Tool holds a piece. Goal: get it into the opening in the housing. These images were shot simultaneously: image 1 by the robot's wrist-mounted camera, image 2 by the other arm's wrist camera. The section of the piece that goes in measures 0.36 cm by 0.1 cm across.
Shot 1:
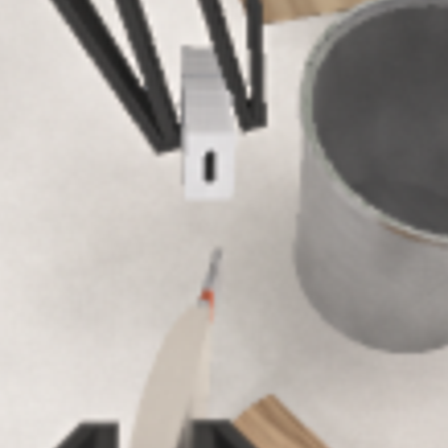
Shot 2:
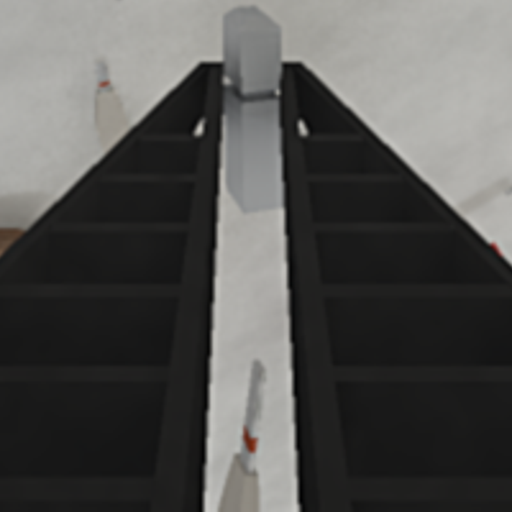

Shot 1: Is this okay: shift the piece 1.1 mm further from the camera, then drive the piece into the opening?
No. Swing the piece's rear end 9 degrees to the right and 4 degrees further from the camera, pivoting on its tip. Twist it 2 degrees clockwise, as seen from its rear end. Then make that move, and slide it straight in.

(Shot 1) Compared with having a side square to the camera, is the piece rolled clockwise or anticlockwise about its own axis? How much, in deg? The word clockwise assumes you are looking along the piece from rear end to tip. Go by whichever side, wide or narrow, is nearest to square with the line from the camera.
Hard to tell from this view: somewhere between 4 degrees clockwise and 29 degrees anticlockwise. I'd look again from closer, or from another side.
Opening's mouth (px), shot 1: [209, 166]
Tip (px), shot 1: [219, 264]
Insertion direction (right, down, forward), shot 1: [0.01, -0.43, 0.90]
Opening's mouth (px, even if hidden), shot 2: [254, 198]
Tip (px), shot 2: [259, 366]
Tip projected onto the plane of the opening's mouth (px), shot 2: [256, 201]
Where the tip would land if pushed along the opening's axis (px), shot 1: [210, 157]

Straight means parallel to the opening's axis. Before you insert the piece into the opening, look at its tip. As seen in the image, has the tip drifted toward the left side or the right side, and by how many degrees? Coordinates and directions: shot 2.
The right side, 8 degrees
